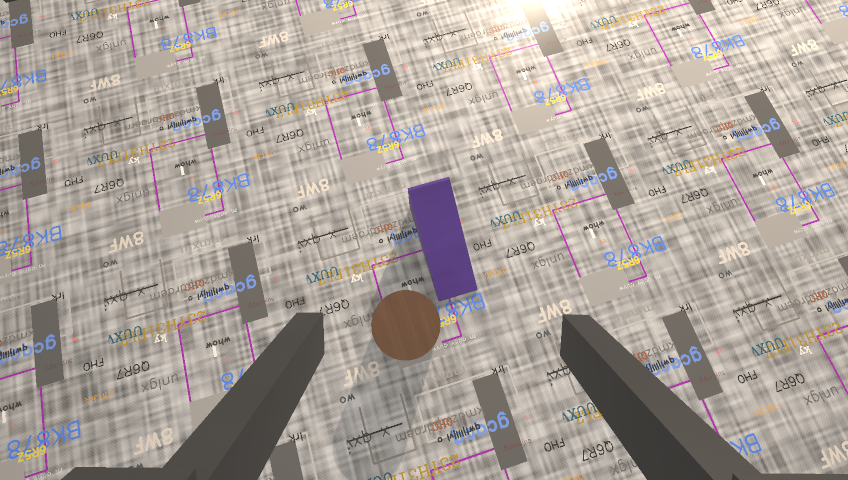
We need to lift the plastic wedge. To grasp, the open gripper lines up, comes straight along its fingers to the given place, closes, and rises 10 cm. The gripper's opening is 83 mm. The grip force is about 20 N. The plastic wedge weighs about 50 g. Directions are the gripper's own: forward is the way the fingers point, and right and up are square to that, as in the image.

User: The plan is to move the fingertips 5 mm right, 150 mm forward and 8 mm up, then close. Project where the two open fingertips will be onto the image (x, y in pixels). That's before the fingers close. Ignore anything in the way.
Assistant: [382, 236] and [500, 237]

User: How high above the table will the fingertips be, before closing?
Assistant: 36 mm

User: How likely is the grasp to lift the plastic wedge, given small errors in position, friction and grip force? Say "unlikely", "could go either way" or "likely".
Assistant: unlikely
